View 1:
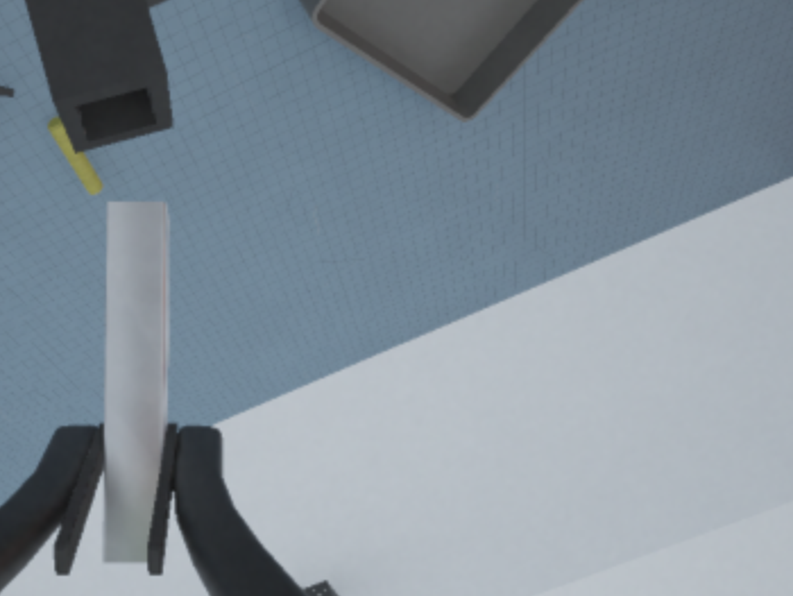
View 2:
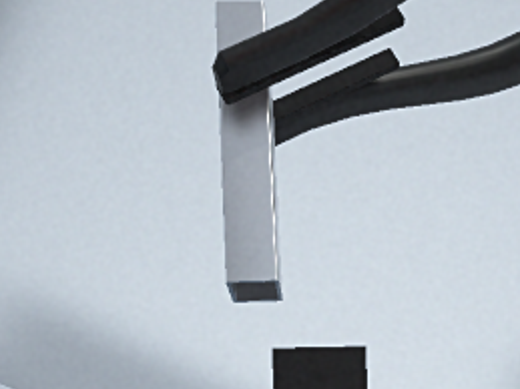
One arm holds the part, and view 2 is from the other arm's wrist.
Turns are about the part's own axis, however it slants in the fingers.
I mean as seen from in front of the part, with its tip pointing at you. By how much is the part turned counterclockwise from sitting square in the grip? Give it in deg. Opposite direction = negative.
0

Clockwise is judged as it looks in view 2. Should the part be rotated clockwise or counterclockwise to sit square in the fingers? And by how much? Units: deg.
0°

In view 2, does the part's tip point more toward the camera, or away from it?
Toward
